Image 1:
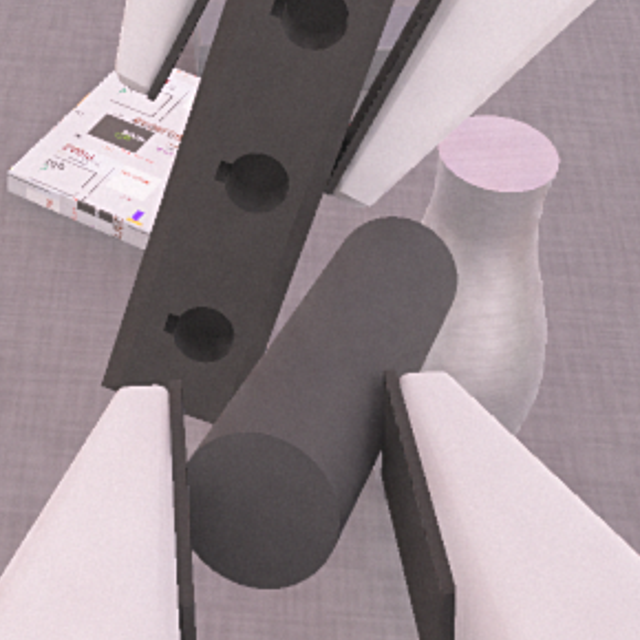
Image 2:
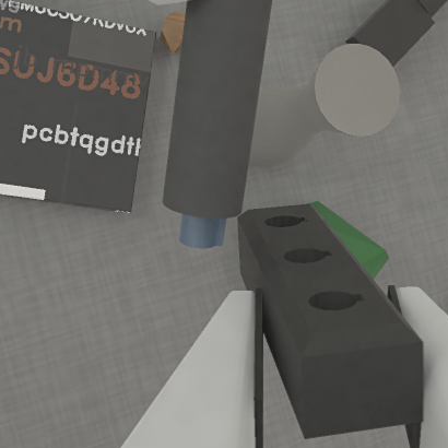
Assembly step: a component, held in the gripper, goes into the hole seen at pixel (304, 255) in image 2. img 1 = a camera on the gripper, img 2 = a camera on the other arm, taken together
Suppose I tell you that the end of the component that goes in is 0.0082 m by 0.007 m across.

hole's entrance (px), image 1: (256, 183)
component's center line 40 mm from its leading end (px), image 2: (226, 25)
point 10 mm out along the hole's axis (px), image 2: (302, 205)
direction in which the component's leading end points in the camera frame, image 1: [0.33, -0.31, 0.89]
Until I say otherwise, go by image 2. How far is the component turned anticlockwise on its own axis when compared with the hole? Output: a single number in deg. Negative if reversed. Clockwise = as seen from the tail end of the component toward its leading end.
-3.2
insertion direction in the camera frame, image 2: [0.04, 0.96, 0.26]
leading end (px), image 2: (197, 242)
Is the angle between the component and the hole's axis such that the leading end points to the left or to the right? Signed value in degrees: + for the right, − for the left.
-11.1
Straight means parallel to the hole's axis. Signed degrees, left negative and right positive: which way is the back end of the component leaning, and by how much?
+11.1°
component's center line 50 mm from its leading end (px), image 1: (300, 437)
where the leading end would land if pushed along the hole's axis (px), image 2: (199, 264)
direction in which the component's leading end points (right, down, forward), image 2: [-0.15, 0.96, 0.22]
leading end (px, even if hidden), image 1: (406, 257)
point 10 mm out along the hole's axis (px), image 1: (248, 215)
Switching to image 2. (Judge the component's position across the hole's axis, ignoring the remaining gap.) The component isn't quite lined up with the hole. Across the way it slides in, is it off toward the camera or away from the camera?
toward
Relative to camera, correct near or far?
Far
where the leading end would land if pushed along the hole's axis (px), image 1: (407, 242)
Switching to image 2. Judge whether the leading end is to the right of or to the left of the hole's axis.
left
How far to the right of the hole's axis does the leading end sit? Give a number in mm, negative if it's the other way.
-19.9
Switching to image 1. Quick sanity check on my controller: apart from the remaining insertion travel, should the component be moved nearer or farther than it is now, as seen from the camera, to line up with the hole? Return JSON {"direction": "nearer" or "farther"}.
{"direction": "nearer"}
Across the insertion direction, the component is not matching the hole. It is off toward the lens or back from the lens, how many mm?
Back from the lens, 4.8 mm.
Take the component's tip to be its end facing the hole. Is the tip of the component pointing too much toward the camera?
No
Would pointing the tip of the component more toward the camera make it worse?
No
